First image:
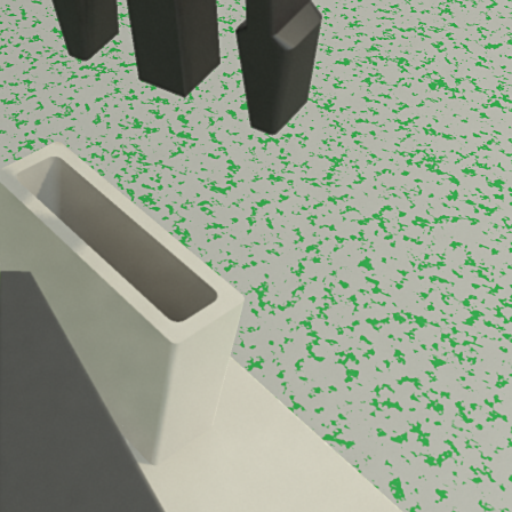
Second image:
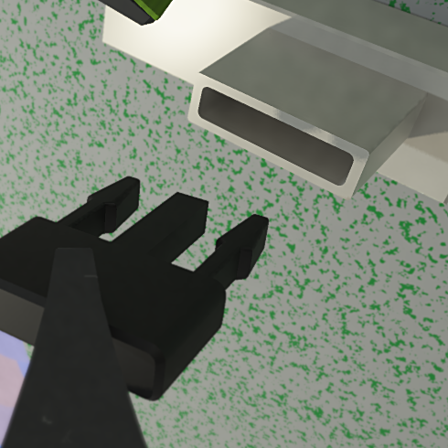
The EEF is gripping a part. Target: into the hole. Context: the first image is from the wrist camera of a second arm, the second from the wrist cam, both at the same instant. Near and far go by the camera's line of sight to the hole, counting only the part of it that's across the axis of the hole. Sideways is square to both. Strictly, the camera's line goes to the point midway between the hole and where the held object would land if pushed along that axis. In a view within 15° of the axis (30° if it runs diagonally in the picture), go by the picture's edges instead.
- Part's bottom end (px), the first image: (179, 75)
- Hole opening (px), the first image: (110, 232)
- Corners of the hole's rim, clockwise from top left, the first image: (12, 175), (55, 153), (222, 296), (176, 326)
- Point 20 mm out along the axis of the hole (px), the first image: (119, 112)
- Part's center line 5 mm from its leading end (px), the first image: (175, 40)
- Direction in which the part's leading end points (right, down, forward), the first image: [0.22, 0.62, 0.75]
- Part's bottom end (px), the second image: (192, 211)
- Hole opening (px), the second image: (270, 134)
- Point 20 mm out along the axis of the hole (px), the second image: (216, 178)
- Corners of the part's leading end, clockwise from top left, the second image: (126, 175), (269, 218), (263, 250), (124, 205)
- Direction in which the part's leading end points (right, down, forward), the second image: [0.57, -0.39, 0.72]
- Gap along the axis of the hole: 23.2 mm
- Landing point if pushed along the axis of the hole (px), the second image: (254, 159)
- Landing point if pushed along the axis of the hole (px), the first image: (161, 216)
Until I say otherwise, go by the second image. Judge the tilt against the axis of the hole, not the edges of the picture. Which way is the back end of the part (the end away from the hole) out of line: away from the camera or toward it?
Toward it
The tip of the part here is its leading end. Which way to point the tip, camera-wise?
Toward the camera.
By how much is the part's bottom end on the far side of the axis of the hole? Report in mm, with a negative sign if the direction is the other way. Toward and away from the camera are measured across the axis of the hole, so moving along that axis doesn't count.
7.4
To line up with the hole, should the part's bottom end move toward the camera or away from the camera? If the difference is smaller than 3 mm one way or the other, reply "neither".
Toward
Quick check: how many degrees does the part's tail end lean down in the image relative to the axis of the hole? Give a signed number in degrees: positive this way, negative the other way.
-1
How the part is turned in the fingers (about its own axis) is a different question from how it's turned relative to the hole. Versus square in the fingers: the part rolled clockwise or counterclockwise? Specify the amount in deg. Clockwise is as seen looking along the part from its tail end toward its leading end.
6 degrees counterclockwise
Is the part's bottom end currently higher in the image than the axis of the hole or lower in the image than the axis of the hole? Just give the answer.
Lower
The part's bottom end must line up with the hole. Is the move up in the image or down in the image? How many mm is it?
1.7 mm up
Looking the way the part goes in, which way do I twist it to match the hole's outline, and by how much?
Clockwise, 10°
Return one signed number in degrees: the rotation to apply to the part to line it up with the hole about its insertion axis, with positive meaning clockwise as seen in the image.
10
